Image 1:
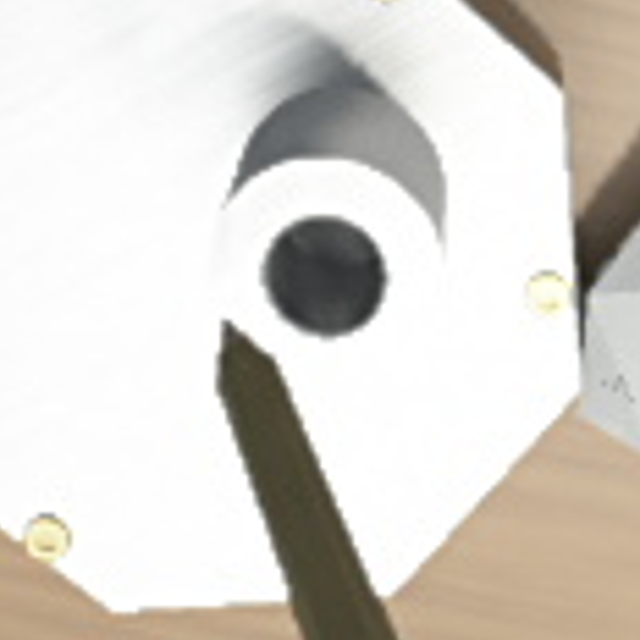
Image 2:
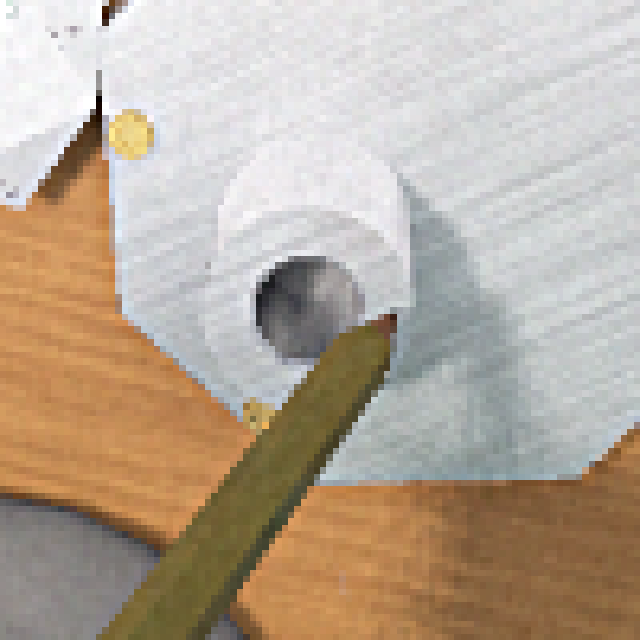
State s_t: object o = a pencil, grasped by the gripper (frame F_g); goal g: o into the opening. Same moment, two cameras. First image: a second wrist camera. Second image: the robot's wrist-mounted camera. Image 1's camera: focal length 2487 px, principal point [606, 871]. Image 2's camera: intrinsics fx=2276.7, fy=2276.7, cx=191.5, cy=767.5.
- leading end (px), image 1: [224, 318]
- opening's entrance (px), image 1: [325, 278]
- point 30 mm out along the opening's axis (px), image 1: [309, 356]
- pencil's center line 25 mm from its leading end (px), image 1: [252, 388]
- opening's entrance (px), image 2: [307, 312]
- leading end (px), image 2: [395, 311]
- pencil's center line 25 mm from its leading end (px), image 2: [352, 369]
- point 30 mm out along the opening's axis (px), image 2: [300, 388]
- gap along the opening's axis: 7 mm
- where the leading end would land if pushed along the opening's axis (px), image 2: [395, 295]
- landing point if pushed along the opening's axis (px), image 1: [230, 300]
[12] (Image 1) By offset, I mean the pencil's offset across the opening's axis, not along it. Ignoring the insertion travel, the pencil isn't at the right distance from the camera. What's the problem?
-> It's too far from the camera.
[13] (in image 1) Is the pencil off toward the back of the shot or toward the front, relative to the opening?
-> Toward the back
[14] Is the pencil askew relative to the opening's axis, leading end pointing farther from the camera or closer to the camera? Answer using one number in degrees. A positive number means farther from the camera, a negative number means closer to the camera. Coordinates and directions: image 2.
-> 1
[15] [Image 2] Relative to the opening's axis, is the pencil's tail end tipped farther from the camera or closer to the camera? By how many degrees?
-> 1° closer
